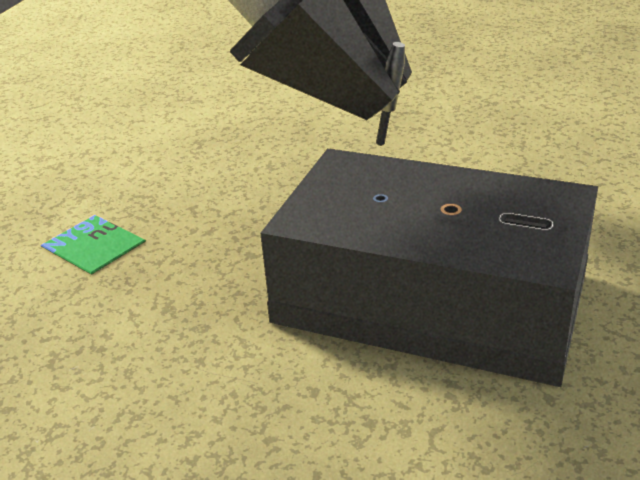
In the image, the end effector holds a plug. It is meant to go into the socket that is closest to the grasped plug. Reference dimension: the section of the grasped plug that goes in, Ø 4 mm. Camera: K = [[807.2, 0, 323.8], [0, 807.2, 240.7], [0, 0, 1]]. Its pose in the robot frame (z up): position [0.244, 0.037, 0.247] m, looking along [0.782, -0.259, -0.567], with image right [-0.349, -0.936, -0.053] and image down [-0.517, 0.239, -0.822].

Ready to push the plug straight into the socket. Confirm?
No. Swing the plug's top 10.2 deg left, pivoting on its tip. Then slide it straight in.

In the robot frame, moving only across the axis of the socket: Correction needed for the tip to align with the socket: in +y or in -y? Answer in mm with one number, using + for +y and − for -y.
0

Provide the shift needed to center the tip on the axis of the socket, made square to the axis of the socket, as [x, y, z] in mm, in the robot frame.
[0.0, 0.1, 0.0]

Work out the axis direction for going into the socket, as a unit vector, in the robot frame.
[0.00, 0.00, -1.00]

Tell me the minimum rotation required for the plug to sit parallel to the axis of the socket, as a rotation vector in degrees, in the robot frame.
[-9, 5, 0]
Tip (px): x=380, y=144
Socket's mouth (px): x=380, y=198
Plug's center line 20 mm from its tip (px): x=387, y=103
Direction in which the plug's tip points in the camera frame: [-0.12, 0.80, 0.59]
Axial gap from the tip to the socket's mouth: 28 mm
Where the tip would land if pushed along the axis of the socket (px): x=380, y=198
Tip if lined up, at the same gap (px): x=379, y=144
